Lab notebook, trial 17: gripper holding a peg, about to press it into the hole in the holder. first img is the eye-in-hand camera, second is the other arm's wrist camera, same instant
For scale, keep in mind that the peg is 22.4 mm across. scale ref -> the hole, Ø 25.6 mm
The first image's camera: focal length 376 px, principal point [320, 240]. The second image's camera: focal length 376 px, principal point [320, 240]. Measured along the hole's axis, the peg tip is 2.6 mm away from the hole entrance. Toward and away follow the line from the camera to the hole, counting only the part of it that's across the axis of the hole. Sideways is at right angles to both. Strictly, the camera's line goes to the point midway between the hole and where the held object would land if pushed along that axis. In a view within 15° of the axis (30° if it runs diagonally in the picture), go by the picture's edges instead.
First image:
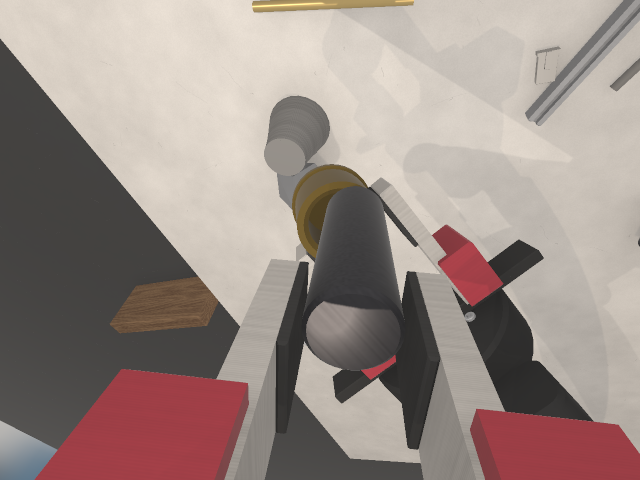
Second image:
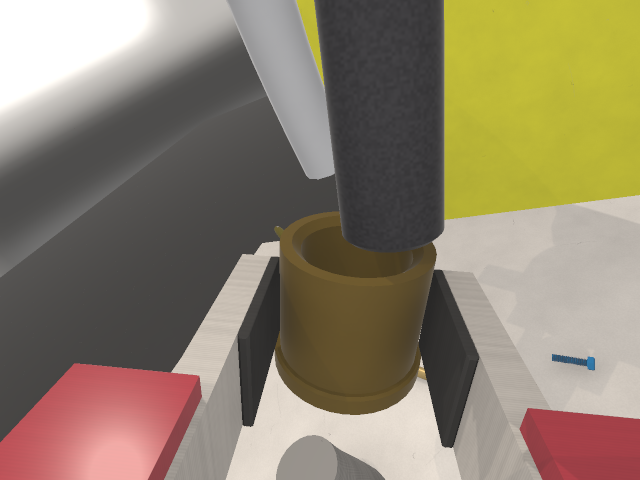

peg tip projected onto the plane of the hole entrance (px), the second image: [390, 242]
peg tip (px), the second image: [392, 232]
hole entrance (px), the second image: [357, 241]
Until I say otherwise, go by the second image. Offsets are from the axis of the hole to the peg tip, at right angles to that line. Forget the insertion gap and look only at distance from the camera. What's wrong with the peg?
Too far from the camera.
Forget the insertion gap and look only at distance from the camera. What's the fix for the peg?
Move it toward the camera.
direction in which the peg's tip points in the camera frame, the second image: [0.13, 0.91, 0.40]
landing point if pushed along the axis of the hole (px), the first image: [353, 211]
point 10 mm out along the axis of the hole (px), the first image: [344, 232]
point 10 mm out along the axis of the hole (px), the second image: [361, 200]
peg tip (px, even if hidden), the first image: [355, 212]
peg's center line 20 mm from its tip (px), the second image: [386, 142]
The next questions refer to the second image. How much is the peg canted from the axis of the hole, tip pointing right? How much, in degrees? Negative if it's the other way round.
+10.7
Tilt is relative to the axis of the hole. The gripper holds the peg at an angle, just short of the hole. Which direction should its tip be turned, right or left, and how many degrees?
Left, 10.7 degrees
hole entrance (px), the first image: [340, 224]
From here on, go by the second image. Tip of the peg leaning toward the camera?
Yes
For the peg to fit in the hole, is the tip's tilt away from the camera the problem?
No
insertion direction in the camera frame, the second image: [-0.04, 0.88, 0.46]
